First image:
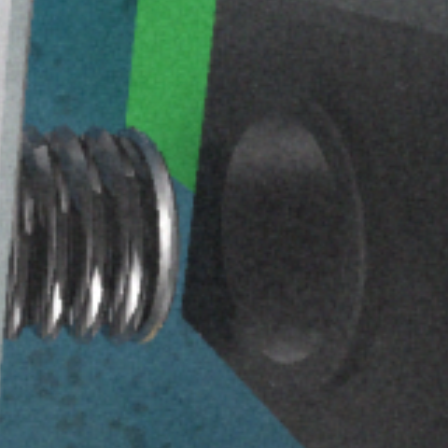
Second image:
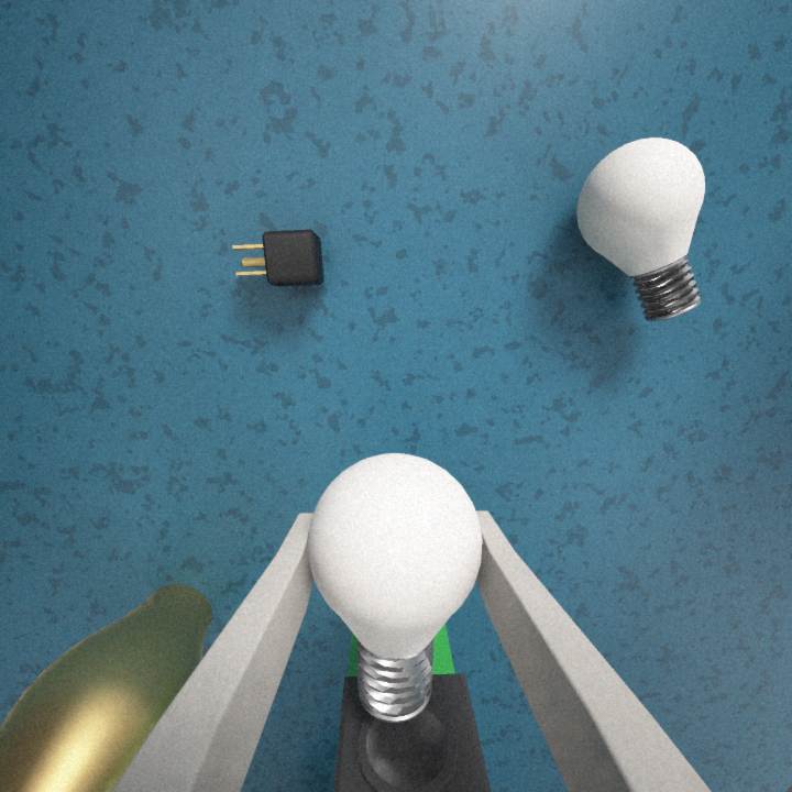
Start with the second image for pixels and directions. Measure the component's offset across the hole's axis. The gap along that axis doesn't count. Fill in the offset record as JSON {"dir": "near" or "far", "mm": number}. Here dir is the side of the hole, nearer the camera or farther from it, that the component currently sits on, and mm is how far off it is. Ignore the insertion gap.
{"dir": "far", "mm": 9}
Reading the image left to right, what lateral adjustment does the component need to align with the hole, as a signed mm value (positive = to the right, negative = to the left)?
+4 mm
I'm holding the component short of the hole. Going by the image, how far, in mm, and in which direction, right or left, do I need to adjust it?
4 mm, right
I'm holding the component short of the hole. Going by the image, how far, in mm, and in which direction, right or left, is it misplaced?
4 mm, left
